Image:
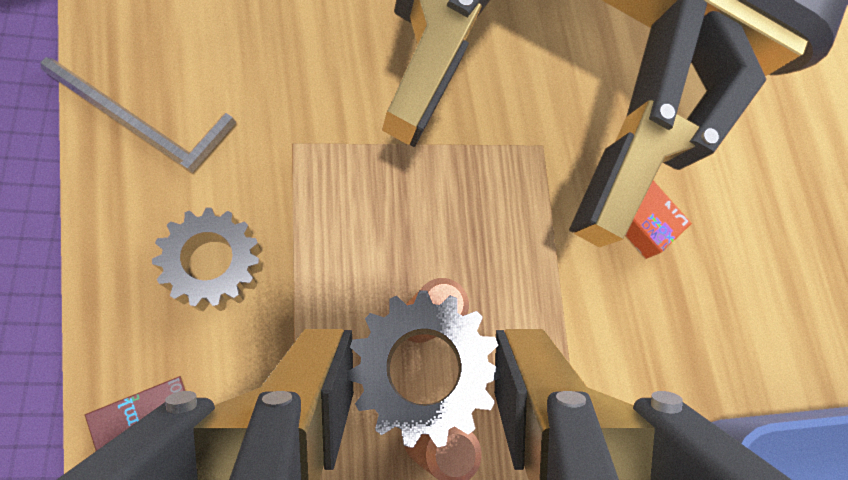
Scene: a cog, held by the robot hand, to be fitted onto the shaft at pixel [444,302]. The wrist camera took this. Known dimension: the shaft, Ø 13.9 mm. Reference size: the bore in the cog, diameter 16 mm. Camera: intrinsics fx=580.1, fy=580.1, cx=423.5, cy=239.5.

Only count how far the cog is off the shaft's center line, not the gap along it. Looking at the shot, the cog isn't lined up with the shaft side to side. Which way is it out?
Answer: Left
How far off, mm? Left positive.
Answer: 7 mm
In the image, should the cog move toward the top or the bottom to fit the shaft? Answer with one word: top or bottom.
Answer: top
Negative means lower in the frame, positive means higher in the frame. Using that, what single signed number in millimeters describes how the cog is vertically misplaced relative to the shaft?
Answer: -17 mm
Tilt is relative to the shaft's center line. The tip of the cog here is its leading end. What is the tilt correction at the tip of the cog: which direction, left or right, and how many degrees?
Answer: Left, 10°
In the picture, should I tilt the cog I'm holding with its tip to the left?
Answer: Yes
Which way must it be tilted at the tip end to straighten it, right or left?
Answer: left
